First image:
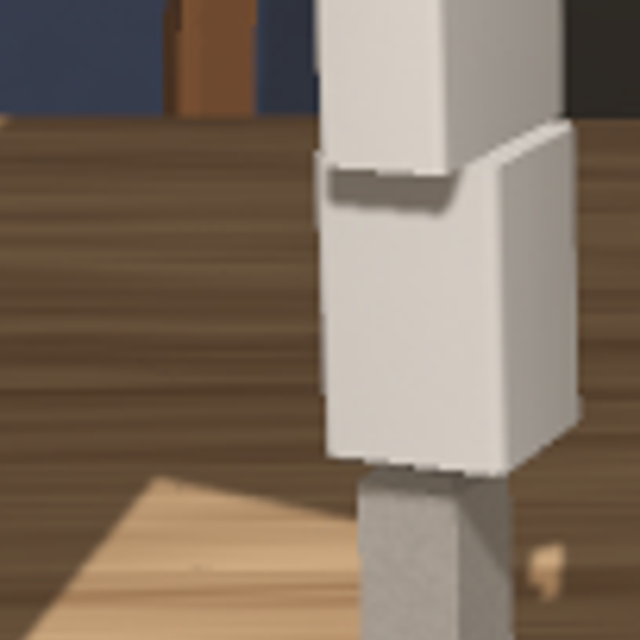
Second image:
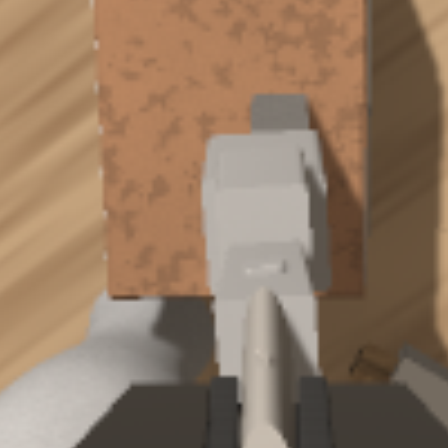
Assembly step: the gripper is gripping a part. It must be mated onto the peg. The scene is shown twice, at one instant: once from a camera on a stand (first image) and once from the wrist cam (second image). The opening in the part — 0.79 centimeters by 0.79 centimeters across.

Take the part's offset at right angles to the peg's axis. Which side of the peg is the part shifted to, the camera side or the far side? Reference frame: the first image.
The camera side, 0.9 mm.

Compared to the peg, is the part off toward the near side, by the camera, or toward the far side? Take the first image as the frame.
Toward the near side, 0.9 mm.

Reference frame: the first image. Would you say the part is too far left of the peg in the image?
No
